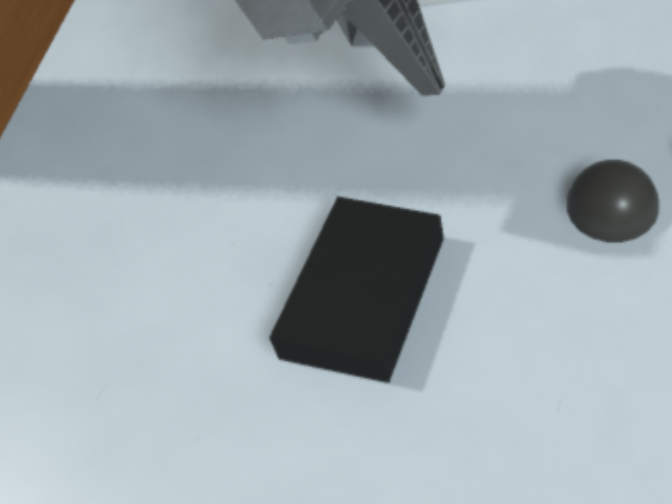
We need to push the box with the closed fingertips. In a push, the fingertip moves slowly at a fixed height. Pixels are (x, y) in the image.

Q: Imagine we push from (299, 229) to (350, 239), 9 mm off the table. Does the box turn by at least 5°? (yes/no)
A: yes

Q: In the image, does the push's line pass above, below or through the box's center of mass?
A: Above it

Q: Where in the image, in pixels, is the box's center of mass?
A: (361, 285)
